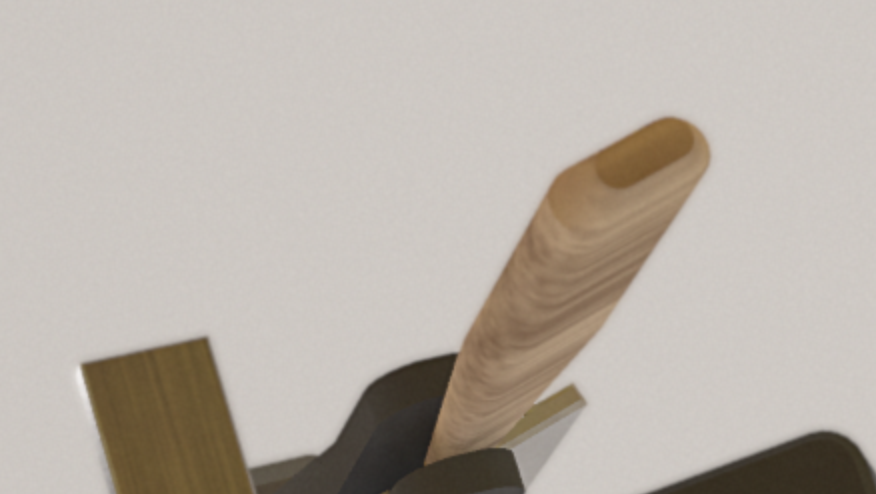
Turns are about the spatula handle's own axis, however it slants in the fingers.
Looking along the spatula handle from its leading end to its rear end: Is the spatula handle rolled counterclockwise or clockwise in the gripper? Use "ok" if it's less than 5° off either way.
counterclockwise
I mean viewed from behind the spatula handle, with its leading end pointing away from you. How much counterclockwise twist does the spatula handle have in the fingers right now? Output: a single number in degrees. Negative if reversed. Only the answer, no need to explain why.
-17
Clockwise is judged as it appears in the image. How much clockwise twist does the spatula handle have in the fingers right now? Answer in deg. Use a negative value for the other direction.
-17
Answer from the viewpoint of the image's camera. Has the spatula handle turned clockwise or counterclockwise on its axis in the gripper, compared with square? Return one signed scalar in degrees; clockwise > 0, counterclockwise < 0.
-17
